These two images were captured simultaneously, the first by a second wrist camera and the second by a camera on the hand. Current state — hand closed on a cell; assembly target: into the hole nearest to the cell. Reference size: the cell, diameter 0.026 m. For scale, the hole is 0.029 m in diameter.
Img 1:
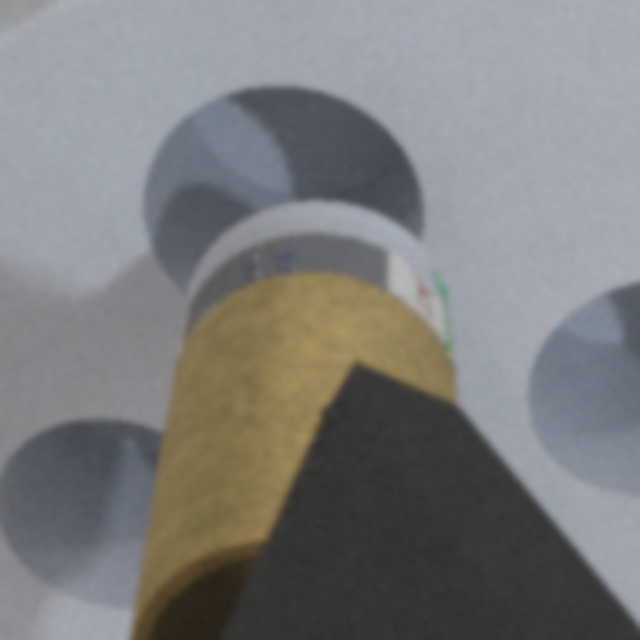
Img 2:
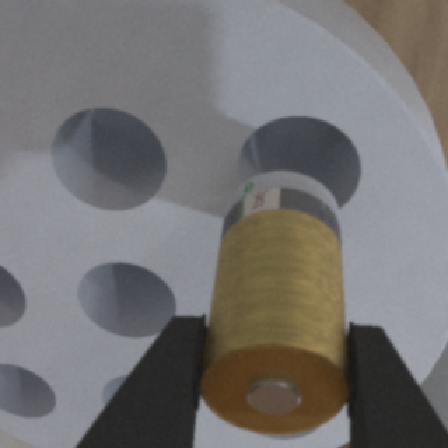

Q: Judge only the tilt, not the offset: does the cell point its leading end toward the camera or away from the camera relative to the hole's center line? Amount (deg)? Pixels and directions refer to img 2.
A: Toward, 2°

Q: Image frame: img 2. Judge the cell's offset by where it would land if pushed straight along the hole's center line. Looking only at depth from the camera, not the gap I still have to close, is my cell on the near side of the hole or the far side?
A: It's on the far side.

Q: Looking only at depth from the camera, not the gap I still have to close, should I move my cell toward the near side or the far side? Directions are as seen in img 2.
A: Toward the near side.

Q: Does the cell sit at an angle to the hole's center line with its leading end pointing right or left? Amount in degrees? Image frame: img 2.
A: Left, 1°

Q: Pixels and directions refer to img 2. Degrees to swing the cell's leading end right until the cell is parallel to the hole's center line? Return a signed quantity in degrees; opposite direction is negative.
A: 1

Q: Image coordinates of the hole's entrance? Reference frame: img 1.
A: (282,214)

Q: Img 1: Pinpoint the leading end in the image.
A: (318,316)

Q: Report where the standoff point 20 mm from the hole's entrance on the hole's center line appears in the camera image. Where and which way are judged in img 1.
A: (265,317)

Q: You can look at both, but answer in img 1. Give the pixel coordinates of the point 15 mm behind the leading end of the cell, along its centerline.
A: (314,402)

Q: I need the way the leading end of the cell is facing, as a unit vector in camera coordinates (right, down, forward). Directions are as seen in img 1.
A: [0.01, -0.57, 0.82]

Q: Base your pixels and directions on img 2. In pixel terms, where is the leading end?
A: (282,217)

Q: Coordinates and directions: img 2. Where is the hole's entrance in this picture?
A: (299,170)

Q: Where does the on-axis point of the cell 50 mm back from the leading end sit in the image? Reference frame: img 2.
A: (274,394)

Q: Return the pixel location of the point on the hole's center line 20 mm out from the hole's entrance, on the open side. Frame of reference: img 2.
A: (295,220)

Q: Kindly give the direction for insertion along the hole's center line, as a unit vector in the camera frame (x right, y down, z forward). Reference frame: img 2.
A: [0.02, -0.71, 0.70]

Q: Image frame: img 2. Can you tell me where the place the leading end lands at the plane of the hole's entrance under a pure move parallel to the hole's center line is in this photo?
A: (284,192)

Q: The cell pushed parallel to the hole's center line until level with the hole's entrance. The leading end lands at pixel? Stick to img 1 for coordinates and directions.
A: (324,262)
